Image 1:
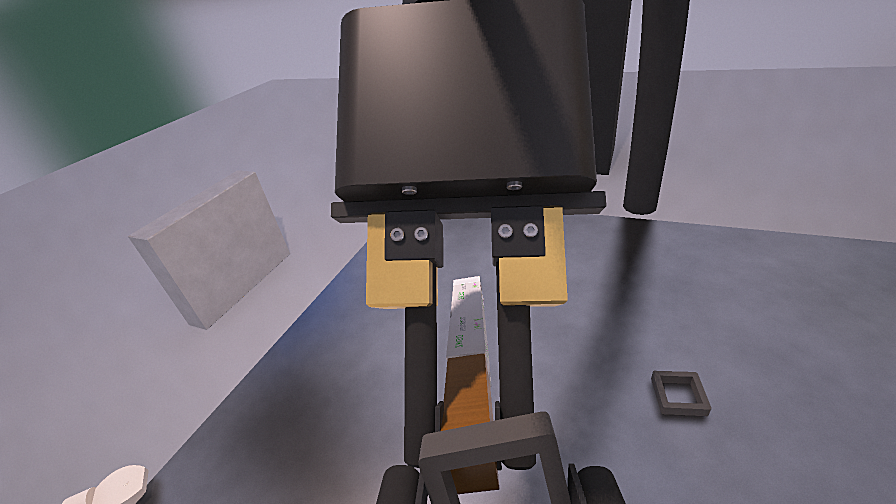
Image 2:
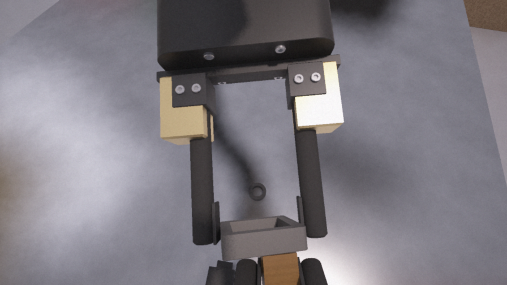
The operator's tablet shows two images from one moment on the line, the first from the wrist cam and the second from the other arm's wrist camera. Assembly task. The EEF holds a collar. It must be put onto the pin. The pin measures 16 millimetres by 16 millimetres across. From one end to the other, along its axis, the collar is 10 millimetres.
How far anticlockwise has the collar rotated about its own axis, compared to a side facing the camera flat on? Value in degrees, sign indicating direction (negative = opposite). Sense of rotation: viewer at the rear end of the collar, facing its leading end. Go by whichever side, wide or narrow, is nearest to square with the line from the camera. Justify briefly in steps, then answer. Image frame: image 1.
Across its leading end, its midline runs from [437, 486] to [560, 463]
Square to the camera, that would run from [435, 478] to [561, 472]
So it's rolled about 9° anticlockwise
Answer: 9
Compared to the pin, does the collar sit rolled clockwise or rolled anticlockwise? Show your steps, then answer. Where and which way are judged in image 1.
Across its leading end, its midline runs from [437, 486] to [560, 463]
Matched to the pin, that would run from [436, 482] to [561, 468]
So it's rolled about 5° anticlockwise
Answer: anticlockwise
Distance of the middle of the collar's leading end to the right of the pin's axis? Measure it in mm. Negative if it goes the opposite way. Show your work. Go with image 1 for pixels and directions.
Leading end at [498, 475], pin at [469, 471]
Gap along the axis ≈ 3.5 mm
Pushed straight on, it lands at [497, 466]
Its miss has a component of 28.0 px to the right
Scale that way ≈ 3.34 px/mm
Offset = 28.0 / 3.34 = 8.4 mm
Answer: 8.4
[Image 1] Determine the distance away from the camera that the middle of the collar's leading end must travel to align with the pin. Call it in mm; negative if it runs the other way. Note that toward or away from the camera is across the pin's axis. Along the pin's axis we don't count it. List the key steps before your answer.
Image 1: leading end at [498, 475], pin at [469, 471]
Image 2: leading end at [259, 244], pin at [277, 249]
Let g be the gap along the axis, d the offset away from image 1's camera, and s the offset to the right in image 1
s ≈ 8.4 mm
In image 1 it looks 1.0 mm out along the axis: 0.67 g + 0.74 d - 0.03 s = 1.0
In image 2 it looks 2.9 mm out along the axis: 0.96 g + 0.27 d - 0.01 s = 2.9
Solving: g = 3.5 mm, d = -1.5 mm
Answer: 1.5
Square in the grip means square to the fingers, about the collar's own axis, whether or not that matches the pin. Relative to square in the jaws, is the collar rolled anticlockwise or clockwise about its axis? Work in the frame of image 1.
anticlockwise
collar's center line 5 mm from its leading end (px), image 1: [499, 488]
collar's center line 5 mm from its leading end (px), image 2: [258, 233]
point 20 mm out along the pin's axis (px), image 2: [273, 208]
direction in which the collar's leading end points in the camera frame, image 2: [0.07, 0.99, -0.15]
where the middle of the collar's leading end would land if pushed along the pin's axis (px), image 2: [259, 252]
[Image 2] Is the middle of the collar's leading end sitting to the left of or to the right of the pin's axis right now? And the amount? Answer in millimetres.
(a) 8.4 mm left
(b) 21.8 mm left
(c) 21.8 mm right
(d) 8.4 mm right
a
